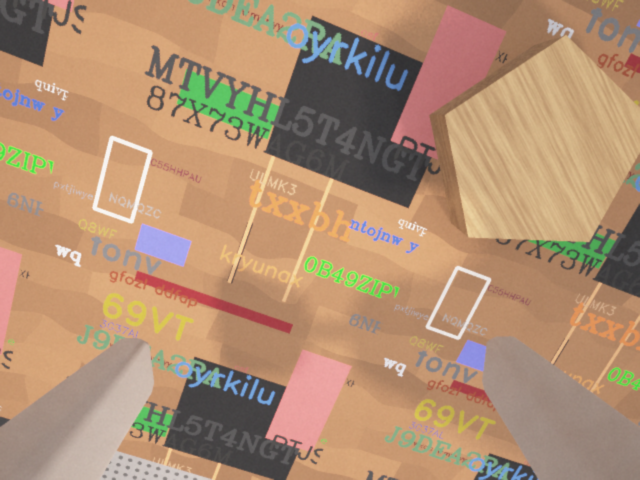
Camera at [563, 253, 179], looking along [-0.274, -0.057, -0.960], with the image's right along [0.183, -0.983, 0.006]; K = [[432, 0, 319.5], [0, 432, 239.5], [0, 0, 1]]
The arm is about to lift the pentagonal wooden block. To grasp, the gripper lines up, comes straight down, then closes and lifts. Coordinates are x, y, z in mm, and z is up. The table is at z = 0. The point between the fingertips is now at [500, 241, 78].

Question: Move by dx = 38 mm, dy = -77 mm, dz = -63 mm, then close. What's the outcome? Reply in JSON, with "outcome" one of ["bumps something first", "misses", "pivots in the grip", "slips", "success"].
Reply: {"outcome": "success"}

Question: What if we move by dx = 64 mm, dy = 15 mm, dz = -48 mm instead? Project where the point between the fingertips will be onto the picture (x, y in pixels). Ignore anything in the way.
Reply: [308, 107]

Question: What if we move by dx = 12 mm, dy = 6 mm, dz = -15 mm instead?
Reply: [304, 296]

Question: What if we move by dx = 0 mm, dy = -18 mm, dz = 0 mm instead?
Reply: [385, 373]

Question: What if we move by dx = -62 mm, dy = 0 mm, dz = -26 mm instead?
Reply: [286, 472]

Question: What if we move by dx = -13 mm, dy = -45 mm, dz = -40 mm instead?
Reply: [429, 353]

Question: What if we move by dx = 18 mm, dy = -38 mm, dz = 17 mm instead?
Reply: [500, 363]
